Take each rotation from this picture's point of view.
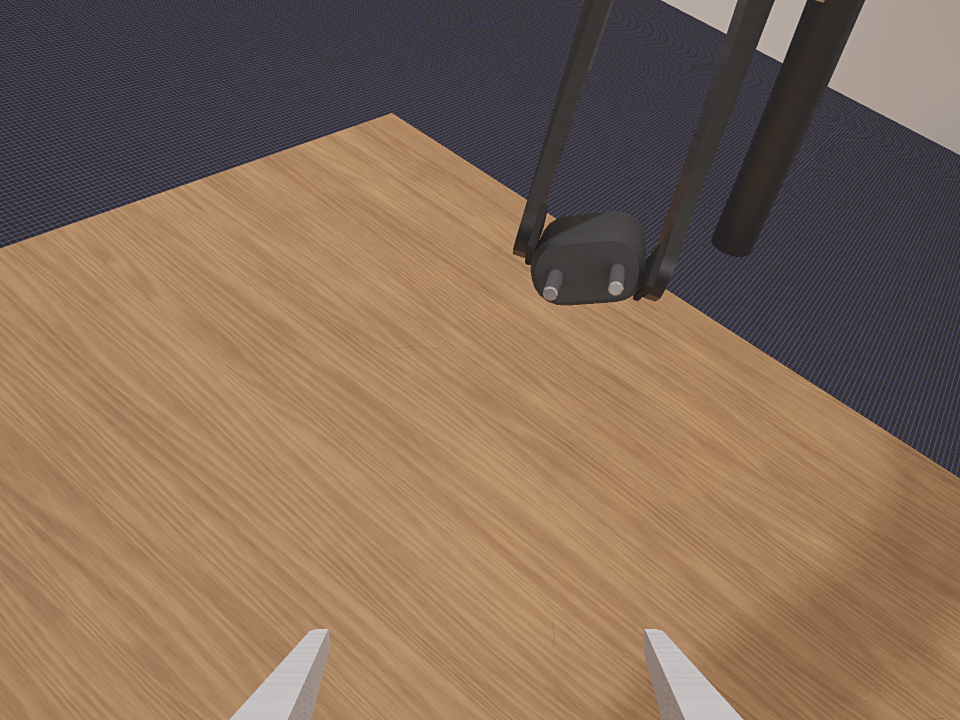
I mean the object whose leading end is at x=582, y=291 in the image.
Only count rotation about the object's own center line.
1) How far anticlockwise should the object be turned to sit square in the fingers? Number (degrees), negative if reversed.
-24
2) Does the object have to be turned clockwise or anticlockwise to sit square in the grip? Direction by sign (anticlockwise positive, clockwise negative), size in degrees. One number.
-24
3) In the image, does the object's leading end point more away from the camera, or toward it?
Toward
